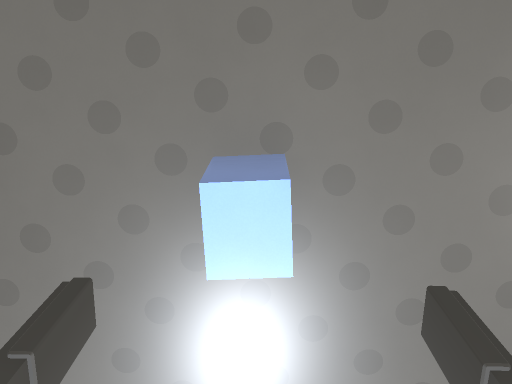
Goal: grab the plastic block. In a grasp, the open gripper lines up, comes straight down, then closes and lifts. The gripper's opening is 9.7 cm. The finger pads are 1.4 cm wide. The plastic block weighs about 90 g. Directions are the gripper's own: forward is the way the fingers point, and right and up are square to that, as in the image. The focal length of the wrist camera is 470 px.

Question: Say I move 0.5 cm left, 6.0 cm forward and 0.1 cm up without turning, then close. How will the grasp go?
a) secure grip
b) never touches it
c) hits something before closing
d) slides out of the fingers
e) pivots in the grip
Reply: b

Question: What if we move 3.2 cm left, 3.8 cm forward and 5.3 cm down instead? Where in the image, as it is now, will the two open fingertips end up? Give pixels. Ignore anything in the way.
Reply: [57, 372] and [297, 378]

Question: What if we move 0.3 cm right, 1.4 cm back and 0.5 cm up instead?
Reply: [84, 311] and [453, 320]
